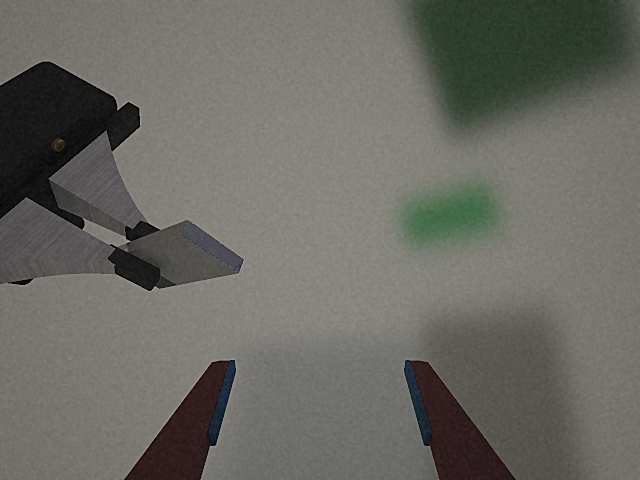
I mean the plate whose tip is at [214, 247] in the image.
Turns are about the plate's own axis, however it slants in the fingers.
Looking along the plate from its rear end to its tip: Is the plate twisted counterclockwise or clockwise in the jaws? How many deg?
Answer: 9° clockwise
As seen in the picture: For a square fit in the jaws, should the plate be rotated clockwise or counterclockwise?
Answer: Clockwise
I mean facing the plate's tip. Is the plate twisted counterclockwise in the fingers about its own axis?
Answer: Yes
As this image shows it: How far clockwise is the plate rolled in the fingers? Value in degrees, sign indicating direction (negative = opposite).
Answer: -9
